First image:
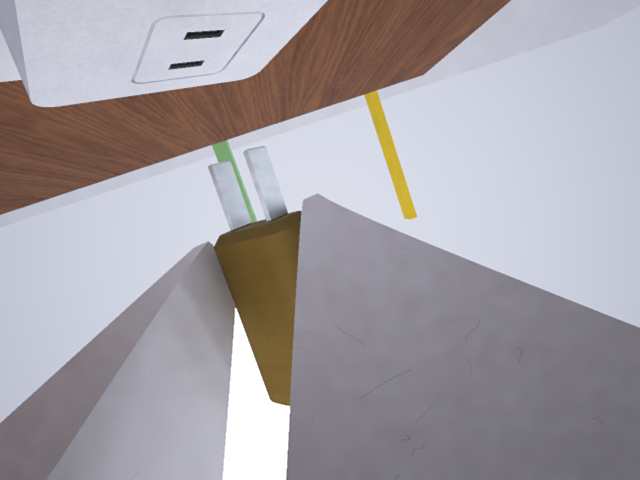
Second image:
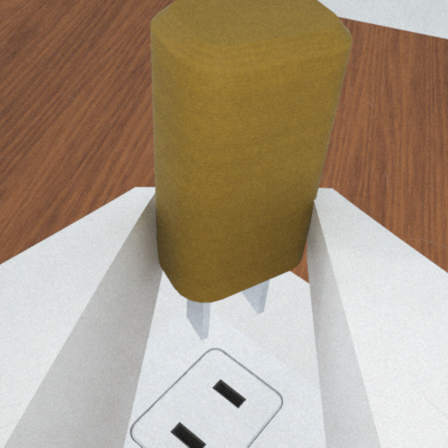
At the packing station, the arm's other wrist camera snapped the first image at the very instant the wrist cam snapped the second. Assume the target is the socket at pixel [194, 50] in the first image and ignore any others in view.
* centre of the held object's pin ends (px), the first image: (235, 155)
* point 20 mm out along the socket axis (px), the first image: (230, 146)
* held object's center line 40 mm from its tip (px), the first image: (289, 310)
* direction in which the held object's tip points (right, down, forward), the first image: [-0.30, -0.94, -0.16]
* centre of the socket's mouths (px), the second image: (209, 415)
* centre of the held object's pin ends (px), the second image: (225, 315)
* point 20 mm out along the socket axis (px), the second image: (210, 368)
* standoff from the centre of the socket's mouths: 20.4 mm
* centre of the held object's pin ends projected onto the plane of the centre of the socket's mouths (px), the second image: (223, 365)
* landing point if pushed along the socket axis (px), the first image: (204, 70)
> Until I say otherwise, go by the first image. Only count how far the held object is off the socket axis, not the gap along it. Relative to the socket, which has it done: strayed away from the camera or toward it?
away
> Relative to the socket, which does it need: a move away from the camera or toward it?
toward
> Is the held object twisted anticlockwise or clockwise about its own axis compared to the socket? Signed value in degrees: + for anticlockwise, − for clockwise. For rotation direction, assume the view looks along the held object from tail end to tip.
-20
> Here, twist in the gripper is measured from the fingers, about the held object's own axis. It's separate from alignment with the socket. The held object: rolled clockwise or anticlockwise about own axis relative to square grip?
anticlockwise
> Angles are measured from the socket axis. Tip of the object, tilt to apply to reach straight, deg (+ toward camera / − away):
-3°
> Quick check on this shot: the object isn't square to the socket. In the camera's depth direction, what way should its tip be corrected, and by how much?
Away from the camera, 3°
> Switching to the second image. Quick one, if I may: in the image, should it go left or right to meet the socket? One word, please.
left
